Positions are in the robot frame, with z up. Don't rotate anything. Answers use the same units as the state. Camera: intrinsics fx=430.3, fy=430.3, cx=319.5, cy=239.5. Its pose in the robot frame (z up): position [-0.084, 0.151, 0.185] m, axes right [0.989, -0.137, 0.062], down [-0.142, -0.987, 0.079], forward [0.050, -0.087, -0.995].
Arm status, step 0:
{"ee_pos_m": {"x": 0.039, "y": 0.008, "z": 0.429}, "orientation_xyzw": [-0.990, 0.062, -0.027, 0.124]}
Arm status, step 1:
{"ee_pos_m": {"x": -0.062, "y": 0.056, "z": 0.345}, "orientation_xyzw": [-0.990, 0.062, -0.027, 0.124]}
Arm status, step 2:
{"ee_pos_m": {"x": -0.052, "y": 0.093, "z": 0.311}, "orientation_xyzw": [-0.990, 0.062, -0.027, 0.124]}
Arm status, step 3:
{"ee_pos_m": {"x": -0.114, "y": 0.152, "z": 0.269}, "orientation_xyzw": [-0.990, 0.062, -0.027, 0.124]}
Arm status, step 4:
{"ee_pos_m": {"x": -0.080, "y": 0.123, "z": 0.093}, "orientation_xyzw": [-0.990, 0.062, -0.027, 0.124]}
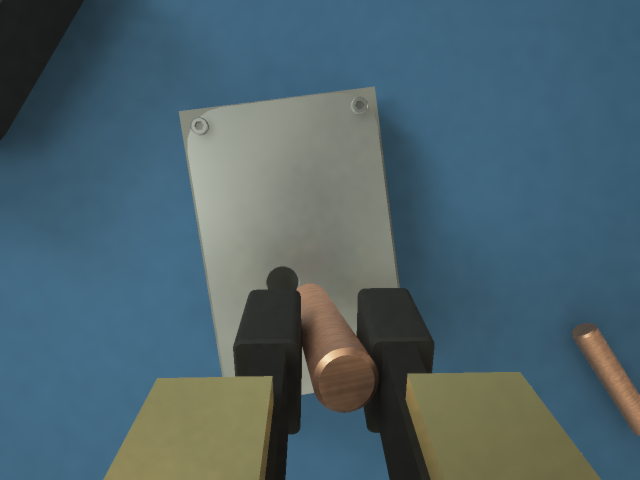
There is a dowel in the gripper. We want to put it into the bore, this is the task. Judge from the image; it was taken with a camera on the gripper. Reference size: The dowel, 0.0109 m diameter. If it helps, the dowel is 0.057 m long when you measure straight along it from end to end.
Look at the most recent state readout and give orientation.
[-0.990, 0.062, -0.027, 0.124]
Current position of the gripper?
{"x": -0.080, "y": 0.123, "z": 0.093}
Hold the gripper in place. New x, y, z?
{"x": -0.080, "y": 0.123, "z": 0.093}
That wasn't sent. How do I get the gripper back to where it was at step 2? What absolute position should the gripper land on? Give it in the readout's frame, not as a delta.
{"x": -0.052, "y": 0.093, "z": 0.311}
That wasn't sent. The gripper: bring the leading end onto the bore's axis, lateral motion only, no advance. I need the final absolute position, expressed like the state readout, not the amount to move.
{"x": -0.088, "y": 0.125, "z": 0.093}
